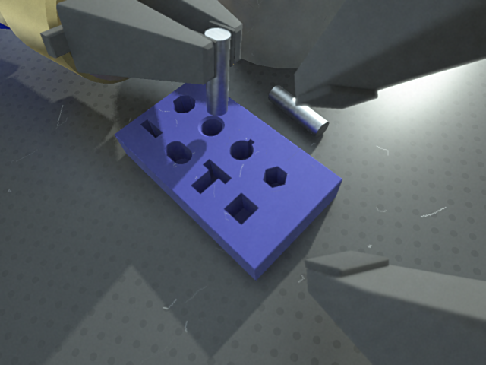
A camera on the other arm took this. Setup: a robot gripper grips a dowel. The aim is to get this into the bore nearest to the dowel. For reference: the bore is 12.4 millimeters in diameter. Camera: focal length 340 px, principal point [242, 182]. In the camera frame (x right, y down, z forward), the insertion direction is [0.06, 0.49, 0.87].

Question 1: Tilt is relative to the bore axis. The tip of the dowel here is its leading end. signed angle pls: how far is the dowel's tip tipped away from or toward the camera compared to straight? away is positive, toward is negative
-10.2°
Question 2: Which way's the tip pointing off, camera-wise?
Toward the camera.
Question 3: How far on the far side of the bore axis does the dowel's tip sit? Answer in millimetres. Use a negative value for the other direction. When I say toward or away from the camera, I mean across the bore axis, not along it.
0.8
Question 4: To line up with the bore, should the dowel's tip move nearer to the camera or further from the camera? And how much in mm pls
Nearer, 0.8 mm
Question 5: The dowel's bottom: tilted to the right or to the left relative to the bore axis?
Left
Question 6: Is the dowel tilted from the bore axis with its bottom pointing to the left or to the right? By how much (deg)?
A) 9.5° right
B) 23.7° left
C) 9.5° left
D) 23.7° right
C
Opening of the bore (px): [211, 126]
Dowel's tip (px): [217, 109]
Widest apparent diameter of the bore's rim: 22 px
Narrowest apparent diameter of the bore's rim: 17 px
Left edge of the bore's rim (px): [200, 128]
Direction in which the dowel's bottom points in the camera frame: [-0.06, 0.66, 0.75]
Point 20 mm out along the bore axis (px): [205, 101]
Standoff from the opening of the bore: 11.4 mm
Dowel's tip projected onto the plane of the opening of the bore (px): [219, 123]
